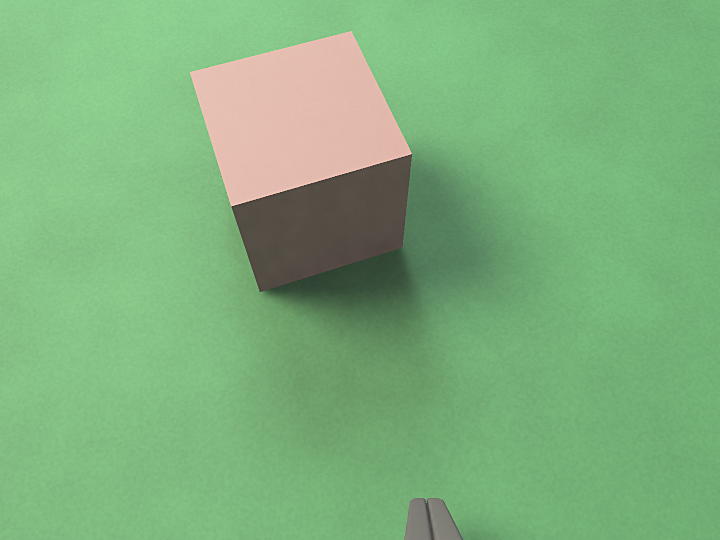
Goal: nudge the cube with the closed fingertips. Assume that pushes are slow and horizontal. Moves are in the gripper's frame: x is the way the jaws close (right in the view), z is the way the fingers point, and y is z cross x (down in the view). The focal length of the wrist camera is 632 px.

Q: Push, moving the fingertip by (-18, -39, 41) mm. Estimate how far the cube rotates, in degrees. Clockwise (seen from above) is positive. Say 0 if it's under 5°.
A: 0
